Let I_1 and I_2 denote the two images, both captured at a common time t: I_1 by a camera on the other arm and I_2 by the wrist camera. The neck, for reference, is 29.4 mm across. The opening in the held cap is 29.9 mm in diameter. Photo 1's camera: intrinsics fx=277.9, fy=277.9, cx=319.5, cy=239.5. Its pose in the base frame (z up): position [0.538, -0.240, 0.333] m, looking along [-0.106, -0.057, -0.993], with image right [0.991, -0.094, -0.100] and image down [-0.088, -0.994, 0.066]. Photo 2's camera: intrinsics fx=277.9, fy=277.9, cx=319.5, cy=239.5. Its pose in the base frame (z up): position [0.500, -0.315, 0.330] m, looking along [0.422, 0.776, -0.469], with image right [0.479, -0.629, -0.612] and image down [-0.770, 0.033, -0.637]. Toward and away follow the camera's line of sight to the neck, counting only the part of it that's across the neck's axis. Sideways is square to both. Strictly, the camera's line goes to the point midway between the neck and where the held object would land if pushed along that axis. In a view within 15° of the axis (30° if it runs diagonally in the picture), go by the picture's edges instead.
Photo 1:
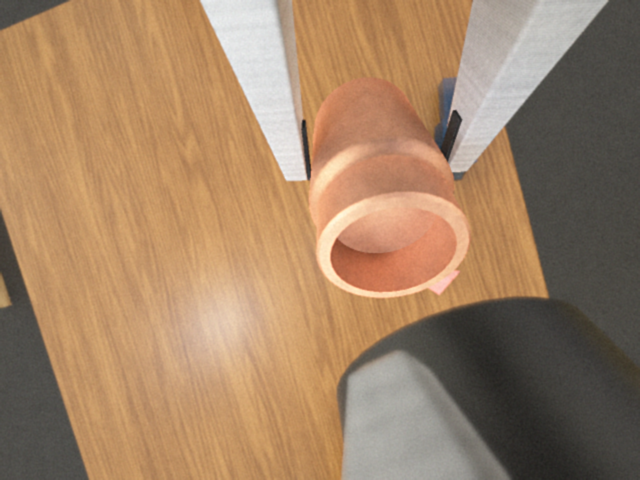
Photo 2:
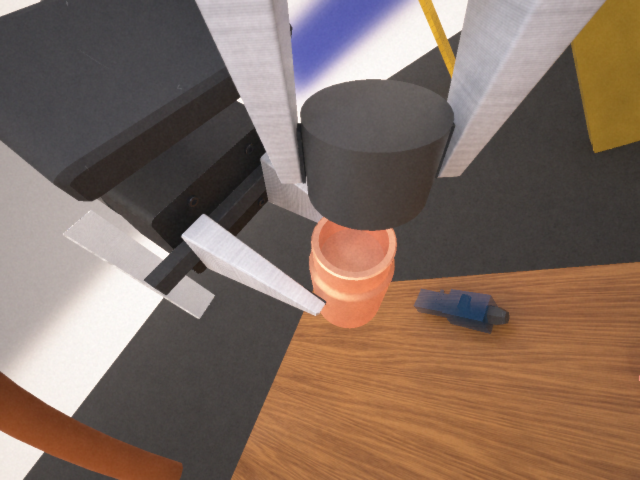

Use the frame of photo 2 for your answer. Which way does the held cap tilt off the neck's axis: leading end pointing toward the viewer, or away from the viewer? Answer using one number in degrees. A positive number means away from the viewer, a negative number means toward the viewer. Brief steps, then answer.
Leading end at [366, 187]
20 mm back along its center line: [373, 118]
If it were straight, that would be at [374, 126]
The difference has a component of 9.1 px away from the viewer
At about 2.92 px/mm, that's 9.1 / 2.92 = 3.1 mm
Its back end leans asin(3.1 / 20) = 9° that way, so its leading end points toward the viewer
So: -9
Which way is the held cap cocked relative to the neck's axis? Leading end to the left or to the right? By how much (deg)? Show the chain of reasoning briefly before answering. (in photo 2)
Leading end at [366, 187]
20 mm back along its center line: [373, 118]
If it were straight, that would be at [374, 126]
The difference has a component of 1.8 px to the left
At about 4.52 px/mm, that's 1.8 / 4.52 = 0.4 mm
Its back end leans asin(0.4 / 20) = 1° that way, so its leading end points to the right
So: 1° right
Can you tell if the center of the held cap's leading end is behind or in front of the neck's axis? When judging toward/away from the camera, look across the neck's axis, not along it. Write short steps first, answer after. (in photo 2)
Photo 2: leading end at [366, 187], neck at [353, 239]
Photo 1: leading end at [454, 373], neck at [391, 256]
Let g be the gap along the axis, d the offset away from photo 2's camera, and s the offset to the right in photo 2
s ≈ 1.9 mm
In photo 2 it looks 15.1 mm out along the axis: 0.51 g + 0.86 d - 0.02 s = 15.1
In photo 1 it looks 17.5 mm out along the axis: 0.76 g - 0.1 d + 0.65 s = 17.5
Solving: g = 22.0 mm, d = 4.6 mm
So: behind
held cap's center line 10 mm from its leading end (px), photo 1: [499, 464]
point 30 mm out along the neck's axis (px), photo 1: [434, 444]
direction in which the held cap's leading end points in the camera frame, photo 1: [-0.12, -0.63, 0.77]
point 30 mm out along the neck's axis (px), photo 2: [359, 179]
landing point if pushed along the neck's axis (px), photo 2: [360, 229]
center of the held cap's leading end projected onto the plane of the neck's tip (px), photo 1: [417, 255]
